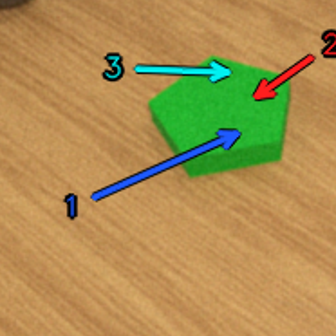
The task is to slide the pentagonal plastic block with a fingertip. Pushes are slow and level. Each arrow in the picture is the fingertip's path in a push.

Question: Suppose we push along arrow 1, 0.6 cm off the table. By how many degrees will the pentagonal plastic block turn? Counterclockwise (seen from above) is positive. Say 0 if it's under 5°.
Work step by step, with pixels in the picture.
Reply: The push goes from (94, 196) to (236, 134).
In the picture, it goes mostly right.
The center of mass is at (224, 114).
The push's line passes below the center of mass.
Pushing right, below the center of mass, turns it counterclockwise.
Answer: 19
